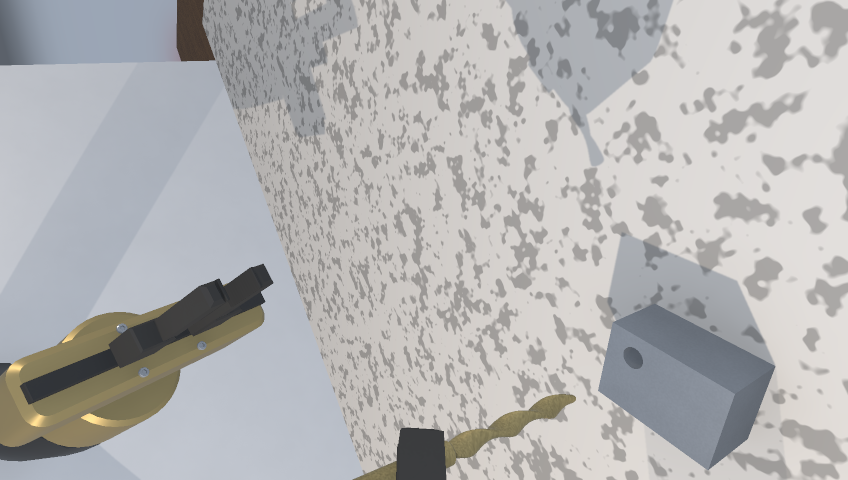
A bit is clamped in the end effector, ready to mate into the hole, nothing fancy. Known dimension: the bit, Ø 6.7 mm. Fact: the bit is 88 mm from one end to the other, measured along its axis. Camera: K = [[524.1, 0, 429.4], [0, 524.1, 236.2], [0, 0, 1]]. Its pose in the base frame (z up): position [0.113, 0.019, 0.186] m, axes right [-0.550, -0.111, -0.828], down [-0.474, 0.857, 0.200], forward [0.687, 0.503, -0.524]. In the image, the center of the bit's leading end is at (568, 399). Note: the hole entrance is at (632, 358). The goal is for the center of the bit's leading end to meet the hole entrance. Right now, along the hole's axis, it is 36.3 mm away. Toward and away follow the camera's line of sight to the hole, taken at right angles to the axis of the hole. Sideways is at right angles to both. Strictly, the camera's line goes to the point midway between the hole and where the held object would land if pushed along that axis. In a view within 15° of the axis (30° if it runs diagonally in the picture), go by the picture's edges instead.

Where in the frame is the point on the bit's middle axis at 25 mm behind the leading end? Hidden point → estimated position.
(512, 423)
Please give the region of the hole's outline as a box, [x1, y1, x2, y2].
[623, 347, 642, 369]
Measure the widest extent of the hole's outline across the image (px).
24
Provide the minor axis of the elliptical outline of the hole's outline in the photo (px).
17
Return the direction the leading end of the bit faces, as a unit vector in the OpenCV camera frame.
[0.81, -0.12, 0.57]
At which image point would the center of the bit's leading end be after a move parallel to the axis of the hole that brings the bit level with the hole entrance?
(638, 362)
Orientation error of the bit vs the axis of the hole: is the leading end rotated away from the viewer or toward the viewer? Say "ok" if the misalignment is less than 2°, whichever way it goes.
away
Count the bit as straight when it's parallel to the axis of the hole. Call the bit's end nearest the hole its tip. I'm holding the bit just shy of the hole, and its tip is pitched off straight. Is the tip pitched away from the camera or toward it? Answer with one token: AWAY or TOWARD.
AWAY
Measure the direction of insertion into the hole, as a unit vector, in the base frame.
[0.00, 0.00, -1.00]
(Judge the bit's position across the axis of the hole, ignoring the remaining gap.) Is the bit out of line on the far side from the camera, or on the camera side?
On the camera side, 1.0 mm.
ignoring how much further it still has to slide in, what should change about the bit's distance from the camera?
make it farther
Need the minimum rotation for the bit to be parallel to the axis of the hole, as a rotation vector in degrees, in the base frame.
[-6, 0, 0]
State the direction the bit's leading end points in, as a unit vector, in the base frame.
[0.00, 0.10, -1.00]
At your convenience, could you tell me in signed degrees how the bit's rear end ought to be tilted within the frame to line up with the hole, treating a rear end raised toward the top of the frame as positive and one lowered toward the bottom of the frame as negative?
-2.5°
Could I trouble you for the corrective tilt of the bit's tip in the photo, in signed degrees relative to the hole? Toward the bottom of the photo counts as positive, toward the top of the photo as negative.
-2.5°
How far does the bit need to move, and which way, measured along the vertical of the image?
2.1 mm toward the top
